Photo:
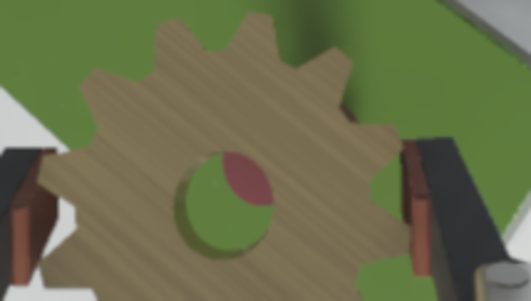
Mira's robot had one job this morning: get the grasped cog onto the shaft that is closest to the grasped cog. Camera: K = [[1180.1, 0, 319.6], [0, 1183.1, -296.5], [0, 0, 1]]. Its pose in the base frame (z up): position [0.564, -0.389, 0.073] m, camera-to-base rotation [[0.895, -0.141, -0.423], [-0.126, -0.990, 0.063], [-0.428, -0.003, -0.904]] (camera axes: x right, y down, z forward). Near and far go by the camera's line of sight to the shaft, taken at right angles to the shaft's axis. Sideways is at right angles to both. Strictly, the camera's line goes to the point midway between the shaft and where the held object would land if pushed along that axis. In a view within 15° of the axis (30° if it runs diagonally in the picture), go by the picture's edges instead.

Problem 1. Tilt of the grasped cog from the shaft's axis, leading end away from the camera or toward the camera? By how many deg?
18° away
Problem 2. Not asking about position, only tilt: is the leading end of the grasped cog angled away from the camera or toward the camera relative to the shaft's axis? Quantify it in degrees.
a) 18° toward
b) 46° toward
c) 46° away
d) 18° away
d
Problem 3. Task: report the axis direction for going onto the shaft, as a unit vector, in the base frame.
[-0.17, -0.22, -0.96]
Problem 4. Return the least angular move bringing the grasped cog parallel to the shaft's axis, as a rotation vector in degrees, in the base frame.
[6, -17, 3]
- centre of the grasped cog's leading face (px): [231, 200]
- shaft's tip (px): [261, 161]
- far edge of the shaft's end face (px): [224, 176]
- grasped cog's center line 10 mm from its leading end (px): [227, 202]
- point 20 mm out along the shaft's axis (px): [214, 178]
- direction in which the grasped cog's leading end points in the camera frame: [-0.01, 0.36, 0.93]
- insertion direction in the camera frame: [0.28, 0.24, 0.93]
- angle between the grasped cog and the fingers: 22°
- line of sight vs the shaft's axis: 20°
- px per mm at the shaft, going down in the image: 6.8
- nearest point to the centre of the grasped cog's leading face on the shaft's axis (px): [232, 171]
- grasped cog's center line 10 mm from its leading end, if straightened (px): [205, 210]
